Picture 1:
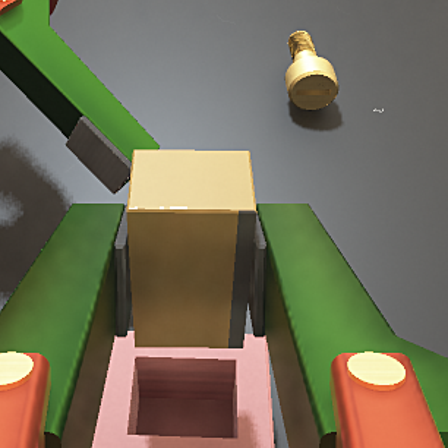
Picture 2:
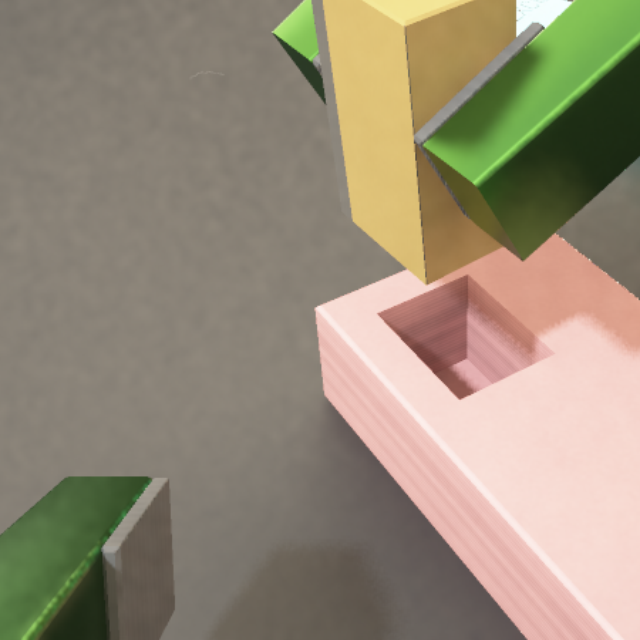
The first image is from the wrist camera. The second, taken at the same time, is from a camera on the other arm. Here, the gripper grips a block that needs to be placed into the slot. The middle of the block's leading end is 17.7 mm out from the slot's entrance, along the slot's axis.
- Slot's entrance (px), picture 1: x=184, y=395
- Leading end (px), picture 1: x=189, y=315
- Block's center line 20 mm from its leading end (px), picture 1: x=190, y=230
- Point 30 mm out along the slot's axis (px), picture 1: x=182, y=293
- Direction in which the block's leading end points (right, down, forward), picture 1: [-0.01, 0.81, 0.58]
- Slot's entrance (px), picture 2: x=464, y=333
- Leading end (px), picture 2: x=428, y=227
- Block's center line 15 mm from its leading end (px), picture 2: x=419, y=111
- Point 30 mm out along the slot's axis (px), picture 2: x=465, y=122
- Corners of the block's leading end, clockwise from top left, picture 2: x=341, y=213, x=430, y=173, x=518, y=240, x=426, y=287
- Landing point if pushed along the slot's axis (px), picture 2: x=430, y=343
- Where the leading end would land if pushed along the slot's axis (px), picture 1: x=189, y=371
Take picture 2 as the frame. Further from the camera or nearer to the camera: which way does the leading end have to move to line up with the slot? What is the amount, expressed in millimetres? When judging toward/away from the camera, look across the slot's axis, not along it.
1.8 mm further
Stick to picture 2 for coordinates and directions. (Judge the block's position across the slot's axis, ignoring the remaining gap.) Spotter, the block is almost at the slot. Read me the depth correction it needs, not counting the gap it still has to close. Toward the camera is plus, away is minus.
-1.8 mm
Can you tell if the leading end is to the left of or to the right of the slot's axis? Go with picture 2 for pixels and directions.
Left
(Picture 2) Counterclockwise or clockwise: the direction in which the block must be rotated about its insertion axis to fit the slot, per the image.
clockwise
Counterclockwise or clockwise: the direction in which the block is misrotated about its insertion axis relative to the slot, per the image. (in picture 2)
counterclockwise
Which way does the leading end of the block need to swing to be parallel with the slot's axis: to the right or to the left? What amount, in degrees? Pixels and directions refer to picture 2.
3 deg left
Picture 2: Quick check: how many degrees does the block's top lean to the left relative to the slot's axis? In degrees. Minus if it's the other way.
3
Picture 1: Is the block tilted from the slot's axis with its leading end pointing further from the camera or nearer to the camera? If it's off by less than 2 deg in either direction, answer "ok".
Nearer
